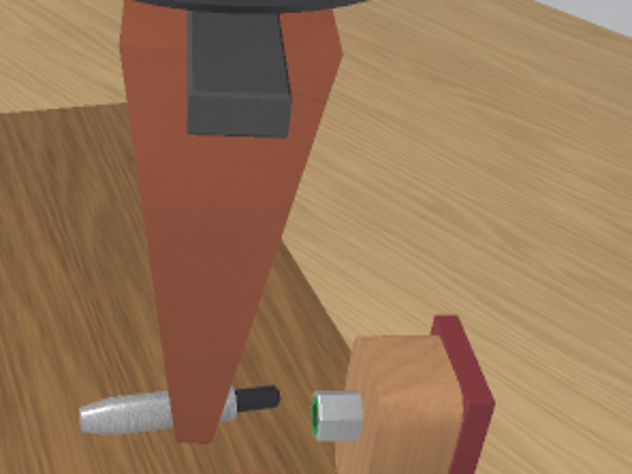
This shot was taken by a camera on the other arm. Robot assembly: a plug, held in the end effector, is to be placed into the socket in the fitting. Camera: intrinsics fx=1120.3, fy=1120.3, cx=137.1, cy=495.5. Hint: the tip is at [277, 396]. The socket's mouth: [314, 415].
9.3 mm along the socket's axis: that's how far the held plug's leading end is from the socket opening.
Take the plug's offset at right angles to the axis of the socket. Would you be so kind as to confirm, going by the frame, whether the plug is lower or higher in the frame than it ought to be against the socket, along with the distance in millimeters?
Higher, 5 mm
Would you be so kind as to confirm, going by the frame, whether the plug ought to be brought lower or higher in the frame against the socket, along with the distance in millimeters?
Lower, 5 mm
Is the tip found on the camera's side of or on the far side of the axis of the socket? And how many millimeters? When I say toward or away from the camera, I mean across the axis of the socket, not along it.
Unclear from this view: somewhere between 10 mm to the camera's side and 1 mm to the far side. A closer look or another angle would help.
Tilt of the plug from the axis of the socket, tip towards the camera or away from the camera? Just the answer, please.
Away
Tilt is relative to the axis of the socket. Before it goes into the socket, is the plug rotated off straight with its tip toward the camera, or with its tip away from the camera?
It's rotated with its tip away from the camera.
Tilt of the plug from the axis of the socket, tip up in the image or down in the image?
Up
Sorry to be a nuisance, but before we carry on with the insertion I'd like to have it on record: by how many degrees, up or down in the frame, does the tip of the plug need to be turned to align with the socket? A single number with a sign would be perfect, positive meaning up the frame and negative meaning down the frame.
-6°
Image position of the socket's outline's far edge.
[312, 415]
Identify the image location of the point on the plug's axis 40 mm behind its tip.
[108, 416]
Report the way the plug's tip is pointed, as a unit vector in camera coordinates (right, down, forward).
[0.98, -0.13, 0.14]
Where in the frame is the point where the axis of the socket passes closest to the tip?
[275, 416]
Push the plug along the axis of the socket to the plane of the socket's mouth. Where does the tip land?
[317, 395]
